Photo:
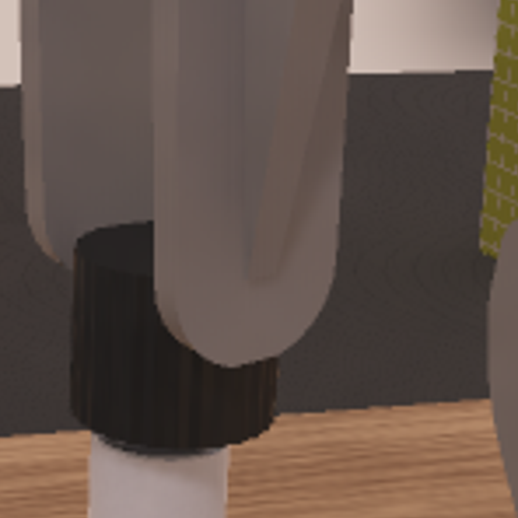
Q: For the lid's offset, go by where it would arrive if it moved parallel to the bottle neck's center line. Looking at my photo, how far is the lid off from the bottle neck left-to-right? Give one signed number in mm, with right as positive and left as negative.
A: +1.0 mm
